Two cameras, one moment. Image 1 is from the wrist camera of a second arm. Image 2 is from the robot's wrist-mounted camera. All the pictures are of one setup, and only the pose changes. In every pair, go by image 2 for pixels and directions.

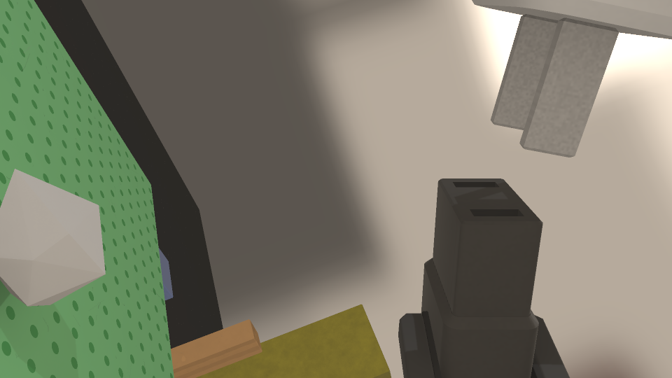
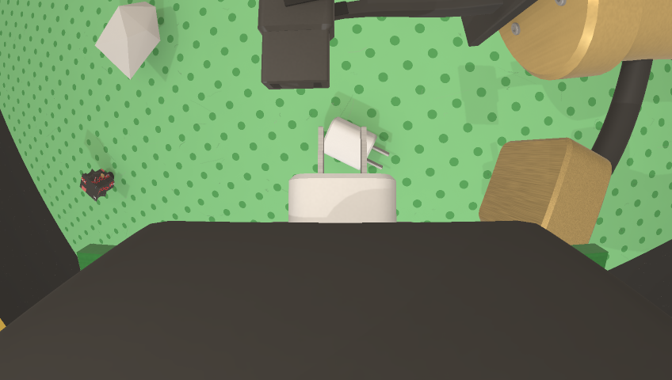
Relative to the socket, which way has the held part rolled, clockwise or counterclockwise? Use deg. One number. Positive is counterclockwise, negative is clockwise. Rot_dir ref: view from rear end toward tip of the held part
0.0
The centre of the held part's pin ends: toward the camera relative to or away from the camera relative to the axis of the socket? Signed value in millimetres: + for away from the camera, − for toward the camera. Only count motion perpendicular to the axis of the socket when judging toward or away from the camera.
-1.3
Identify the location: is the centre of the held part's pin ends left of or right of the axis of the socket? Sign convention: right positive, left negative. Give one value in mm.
+14.0
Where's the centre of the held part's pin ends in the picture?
(342, 128)
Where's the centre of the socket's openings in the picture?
(296, 85)

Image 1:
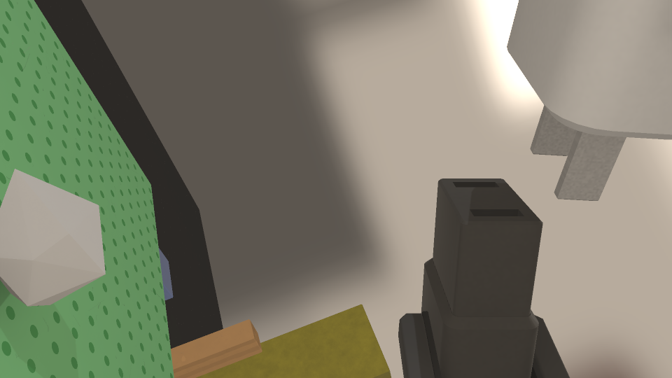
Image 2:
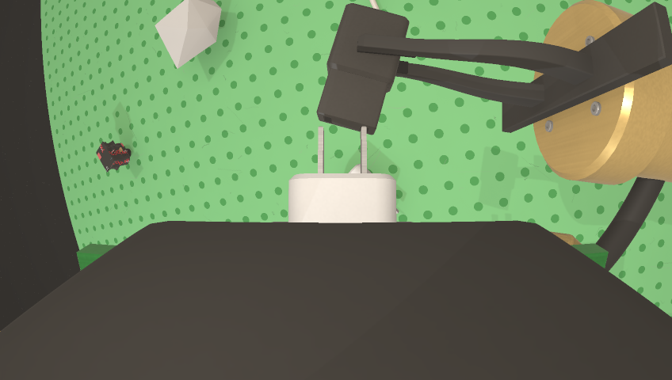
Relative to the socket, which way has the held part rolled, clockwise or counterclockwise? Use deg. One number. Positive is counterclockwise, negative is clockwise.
0.0
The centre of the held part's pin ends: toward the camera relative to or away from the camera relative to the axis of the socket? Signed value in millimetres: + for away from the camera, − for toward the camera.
-11.9
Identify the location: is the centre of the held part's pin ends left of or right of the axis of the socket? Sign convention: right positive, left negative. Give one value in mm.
-0.7
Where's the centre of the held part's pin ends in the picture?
(342, 128)
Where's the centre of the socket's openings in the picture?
(345, 124)

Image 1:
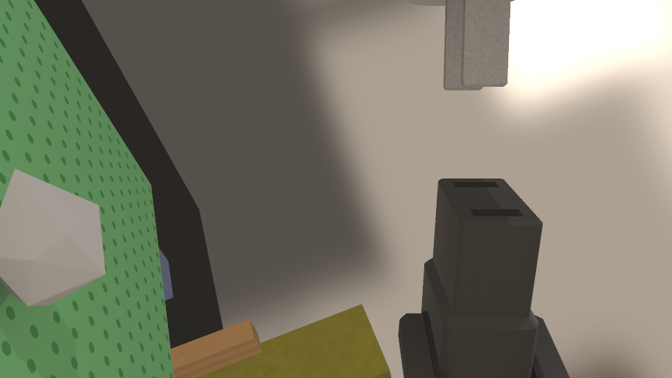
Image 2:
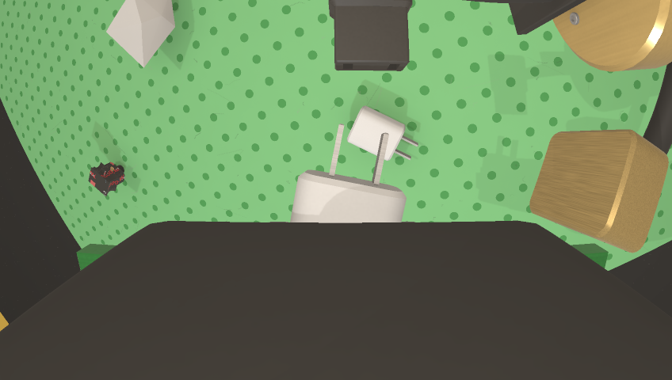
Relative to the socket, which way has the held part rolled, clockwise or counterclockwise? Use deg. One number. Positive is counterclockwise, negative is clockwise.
0.0
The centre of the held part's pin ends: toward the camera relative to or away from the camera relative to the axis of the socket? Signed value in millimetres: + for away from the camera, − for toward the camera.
+3.0
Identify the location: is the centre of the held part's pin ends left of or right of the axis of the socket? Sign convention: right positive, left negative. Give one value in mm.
-2.2
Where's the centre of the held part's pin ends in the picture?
(363, 128)
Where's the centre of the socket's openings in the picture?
(370, 66)

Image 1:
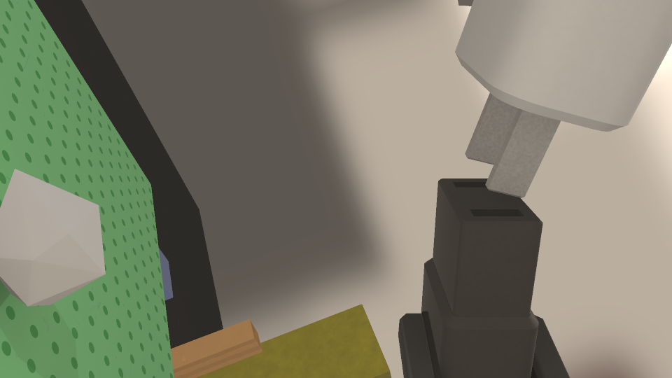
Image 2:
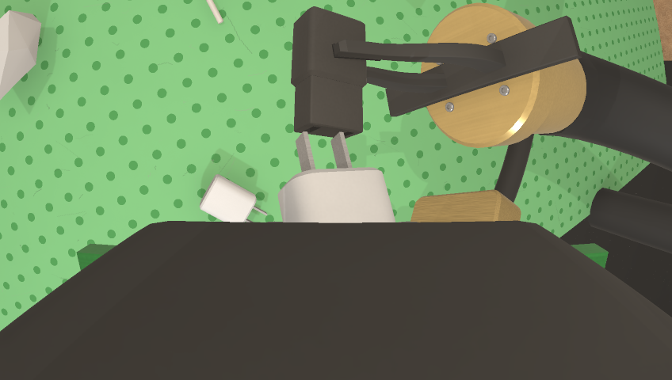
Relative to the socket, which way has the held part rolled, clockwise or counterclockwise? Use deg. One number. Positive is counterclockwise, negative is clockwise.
+3.1
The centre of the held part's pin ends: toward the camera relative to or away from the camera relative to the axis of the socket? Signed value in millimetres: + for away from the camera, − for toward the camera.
-4.1
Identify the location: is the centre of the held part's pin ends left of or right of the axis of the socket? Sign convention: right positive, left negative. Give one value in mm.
-3.0
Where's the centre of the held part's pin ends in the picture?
(319, 135)
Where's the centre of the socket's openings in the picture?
(328, 132)

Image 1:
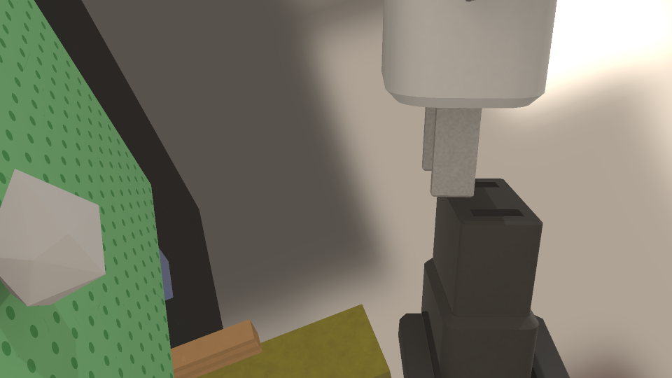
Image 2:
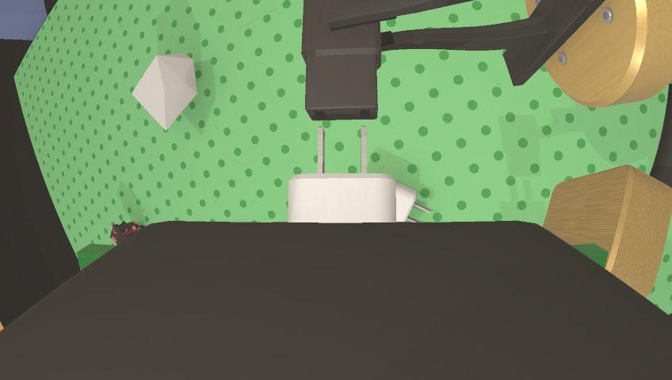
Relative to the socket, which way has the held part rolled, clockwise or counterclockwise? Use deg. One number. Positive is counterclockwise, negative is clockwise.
-2.9
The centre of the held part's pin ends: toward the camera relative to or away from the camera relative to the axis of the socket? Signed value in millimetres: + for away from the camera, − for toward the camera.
+6.6
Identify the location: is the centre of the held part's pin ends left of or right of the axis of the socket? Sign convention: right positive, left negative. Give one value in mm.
-0.1
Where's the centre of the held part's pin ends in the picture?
(342, 128)
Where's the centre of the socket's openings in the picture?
(342, 114)

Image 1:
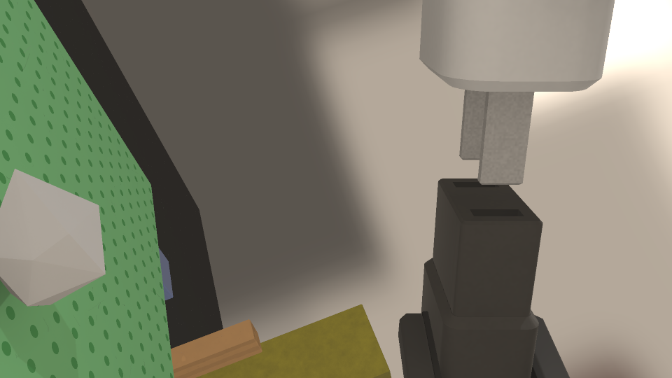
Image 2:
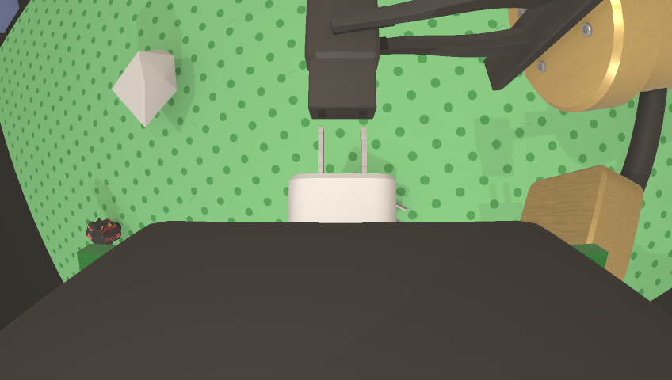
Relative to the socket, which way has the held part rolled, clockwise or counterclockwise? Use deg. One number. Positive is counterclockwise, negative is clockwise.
0.0
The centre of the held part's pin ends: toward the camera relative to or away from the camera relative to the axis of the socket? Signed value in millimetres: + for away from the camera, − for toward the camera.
0.0
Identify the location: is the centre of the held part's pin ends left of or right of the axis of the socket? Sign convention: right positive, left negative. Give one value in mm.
0.0
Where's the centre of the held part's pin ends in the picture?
(342, 128)
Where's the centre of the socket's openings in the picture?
(342, 113)
